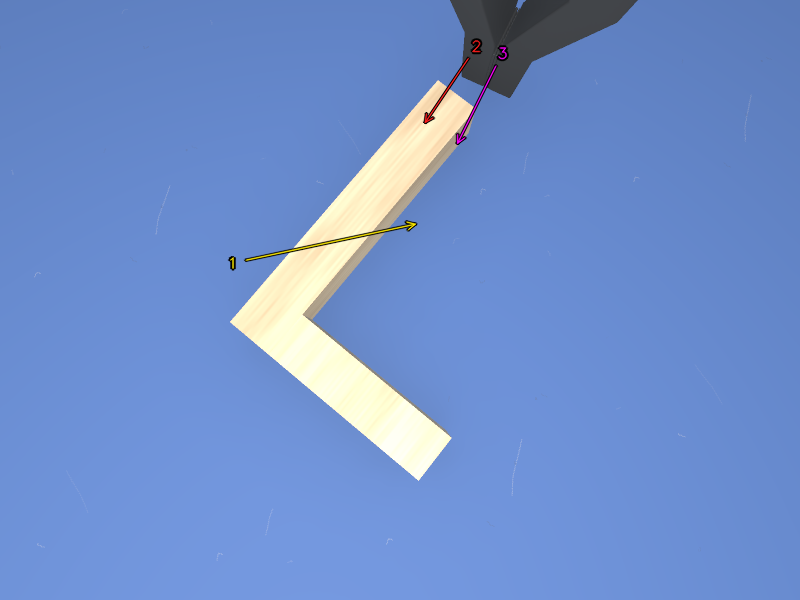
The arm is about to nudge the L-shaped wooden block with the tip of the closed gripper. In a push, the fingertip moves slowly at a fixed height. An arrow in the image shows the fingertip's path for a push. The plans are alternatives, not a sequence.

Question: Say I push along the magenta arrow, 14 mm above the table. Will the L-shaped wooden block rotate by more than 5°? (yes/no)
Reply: no

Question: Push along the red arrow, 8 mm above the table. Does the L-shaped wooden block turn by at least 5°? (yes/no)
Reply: no
